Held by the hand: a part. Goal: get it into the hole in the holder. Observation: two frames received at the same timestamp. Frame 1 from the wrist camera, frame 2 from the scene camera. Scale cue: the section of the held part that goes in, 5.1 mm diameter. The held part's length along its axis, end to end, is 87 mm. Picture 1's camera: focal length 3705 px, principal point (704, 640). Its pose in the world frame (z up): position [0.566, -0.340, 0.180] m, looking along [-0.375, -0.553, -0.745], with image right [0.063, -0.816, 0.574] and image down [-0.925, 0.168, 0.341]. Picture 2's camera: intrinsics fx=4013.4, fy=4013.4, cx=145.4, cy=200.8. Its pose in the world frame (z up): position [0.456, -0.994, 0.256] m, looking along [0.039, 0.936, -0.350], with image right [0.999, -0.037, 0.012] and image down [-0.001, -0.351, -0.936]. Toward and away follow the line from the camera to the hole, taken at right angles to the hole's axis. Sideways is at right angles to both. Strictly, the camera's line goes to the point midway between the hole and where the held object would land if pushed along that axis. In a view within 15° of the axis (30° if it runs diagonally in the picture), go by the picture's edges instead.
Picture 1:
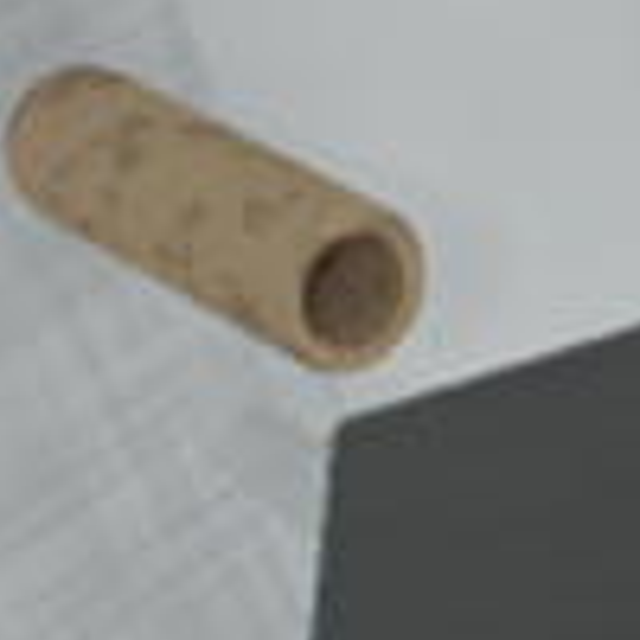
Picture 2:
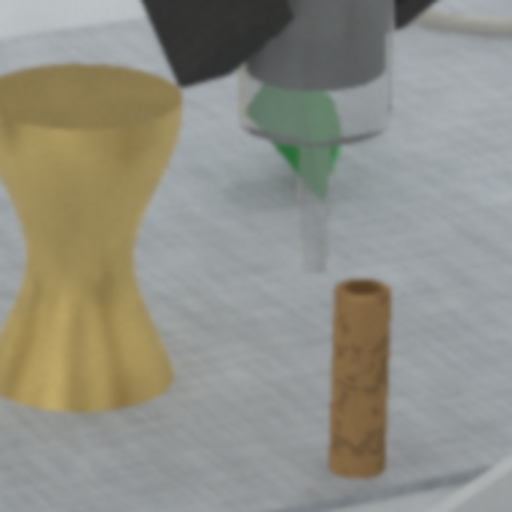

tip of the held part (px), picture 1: (250, 448)
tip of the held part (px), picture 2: (314, 268)
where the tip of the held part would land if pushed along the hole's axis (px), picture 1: (241, 443)
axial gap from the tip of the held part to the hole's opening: 1 mm
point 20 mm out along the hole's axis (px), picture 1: (578, 412)
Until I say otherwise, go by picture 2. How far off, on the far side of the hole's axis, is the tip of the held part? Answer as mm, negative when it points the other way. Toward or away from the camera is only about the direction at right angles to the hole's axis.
5
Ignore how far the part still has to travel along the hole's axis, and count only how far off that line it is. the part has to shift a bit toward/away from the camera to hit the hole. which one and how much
toward, 5 mm
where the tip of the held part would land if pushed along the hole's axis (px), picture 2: (314, 273)
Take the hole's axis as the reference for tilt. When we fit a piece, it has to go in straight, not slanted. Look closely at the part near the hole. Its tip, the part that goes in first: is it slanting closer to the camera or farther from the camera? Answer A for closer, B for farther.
B
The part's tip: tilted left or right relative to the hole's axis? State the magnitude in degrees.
right, 1 degree
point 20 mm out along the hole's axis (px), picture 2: (367, 164)
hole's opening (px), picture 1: (353, 290)
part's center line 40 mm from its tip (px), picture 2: (315, 22)
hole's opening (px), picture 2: (362, 287)
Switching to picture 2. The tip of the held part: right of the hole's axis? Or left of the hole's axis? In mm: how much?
left, 7 mm
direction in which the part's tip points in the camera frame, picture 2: [0.01, 0.92, 0.38]
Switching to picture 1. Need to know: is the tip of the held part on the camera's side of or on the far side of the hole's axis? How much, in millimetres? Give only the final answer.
camera's side, 1 mm
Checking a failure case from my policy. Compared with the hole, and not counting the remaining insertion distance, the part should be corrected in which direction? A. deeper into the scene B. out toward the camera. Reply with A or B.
A
